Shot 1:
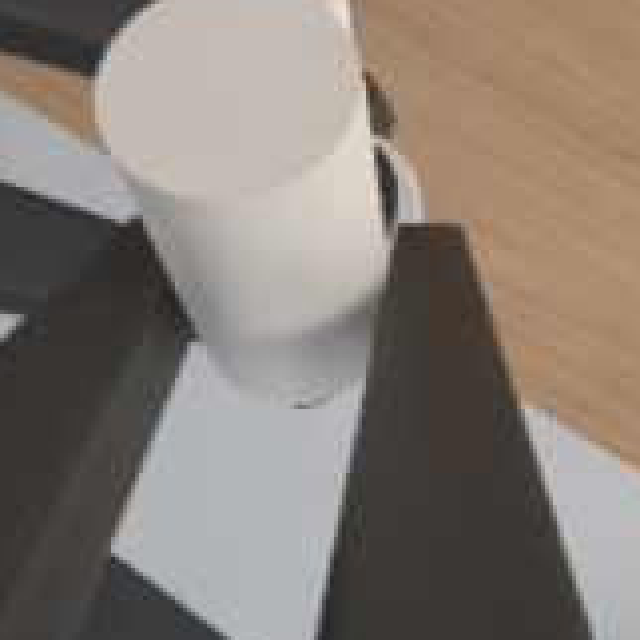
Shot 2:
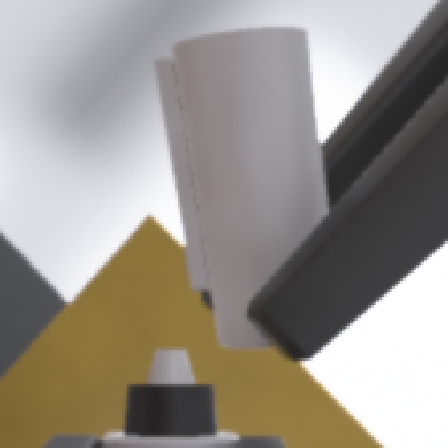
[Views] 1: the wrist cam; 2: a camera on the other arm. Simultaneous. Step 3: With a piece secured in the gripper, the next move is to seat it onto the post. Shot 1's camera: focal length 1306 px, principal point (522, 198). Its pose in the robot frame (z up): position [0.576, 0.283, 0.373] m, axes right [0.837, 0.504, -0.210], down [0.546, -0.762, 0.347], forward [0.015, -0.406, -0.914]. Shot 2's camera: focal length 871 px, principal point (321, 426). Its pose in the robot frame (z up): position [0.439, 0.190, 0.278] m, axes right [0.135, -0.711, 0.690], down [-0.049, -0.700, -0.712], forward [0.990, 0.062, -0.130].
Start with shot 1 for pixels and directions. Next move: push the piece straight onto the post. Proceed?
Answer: No. Swing the piece's rear end 9° to the right and 12° toward the bottom of the picture, pivoting on its leading end. Move the piece 4 mm to the right and 15 mm toward the top of the picture. Then guide it straight on.
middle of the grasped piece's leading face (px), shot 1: (298, 317)
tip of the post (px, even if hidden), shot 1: (343, 173)
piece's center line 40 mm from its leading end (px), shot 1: (229, 86)
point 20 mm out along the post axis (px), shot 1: (358, 105)
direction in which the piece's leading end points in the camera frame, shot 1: [-0.03, 0.48, 0.88]
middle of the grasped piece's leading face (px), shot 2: (280, 335)
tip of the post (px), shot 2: (170, 350)
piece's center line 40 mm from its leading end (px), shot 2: (240, 42)
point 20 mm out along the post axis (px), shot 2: (170, 210)
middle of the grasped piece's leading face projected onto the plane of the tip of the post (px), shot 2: (280, 351)
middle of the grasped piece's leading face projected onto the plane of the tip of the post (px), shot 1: (297, 321)
